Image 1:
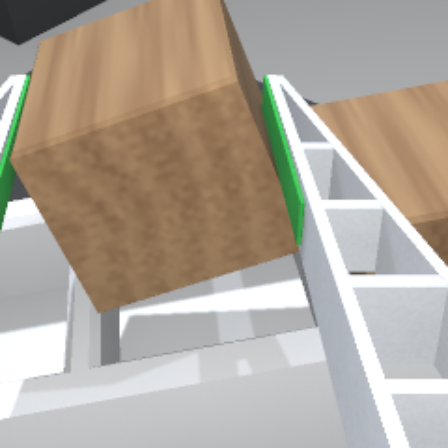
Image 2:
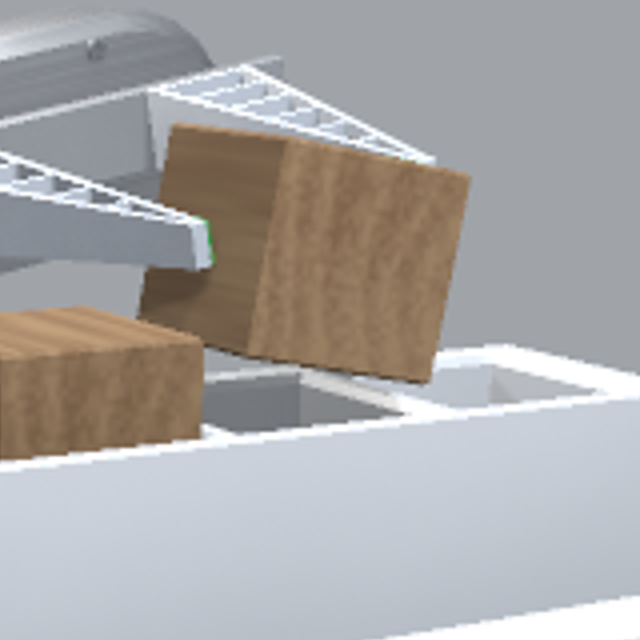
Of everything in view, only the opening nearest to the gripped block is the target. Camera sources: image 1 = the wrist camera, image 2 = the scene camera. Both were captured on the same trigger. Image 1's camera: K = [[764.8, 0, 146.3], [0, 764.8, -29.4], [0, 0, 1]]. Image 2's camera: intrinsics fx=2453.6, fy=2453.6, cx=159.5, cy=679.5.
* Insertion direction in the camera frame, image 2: [-0.01, 0.95, 0.30]
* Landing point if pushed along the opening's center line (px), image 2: (278, 404)
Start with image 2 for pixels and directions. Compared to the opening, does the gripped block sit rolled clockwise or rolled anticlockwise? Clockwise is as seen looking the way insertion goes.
Clockwise
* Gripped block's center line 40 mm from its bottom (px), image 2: (316, 163)
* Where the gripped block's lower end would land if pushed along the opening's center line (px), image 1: (201, 243)
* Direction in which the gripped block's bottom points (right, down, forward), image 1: [0.37, 0.85, 0.37]
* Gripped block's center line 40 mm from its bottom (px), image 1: (128, 68)
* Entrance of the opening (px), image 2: (273, 401)
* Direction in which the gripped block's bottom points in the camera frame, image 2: [-0.18, 0.97, 0.19]
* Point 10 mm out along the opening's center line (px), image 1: (192, 219)
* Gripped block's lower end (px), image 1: (195, 209)
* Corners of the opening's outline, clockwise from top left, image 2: (119, 392), (300, 374), (431, 411), (242, 432)
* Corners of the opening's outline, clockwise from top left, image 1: (100, 205), (279, 172), (328, 316), (98, 358)
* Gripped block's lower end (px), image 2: (280, 357)
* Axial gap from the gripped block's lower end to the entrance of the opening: 9.9 mm
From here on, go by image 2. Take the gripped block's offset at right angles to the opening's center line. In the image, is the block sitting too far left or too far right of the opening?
Right
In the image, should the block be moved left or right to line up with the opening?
Left
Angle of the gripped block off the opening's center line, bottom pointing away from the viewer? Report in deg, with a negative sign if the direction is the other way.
-7
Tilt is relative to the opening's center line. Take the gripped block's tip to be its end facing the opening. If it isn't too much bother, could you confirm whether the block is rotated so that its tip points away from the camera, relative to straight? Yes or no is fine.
No
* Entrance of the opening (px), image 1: (199, 254)
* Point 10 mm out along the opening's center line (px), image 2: (274, 354)
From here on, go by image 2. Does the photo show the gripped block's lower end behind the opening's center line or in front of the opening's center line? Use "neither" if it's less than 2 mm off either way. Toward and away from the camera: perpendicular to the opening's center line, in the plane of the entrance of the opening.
In front
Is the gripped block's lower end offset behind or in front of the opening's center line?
In front
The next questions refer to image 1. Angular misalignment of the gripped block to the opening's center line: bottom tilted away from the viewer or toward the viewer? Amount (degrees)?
0°
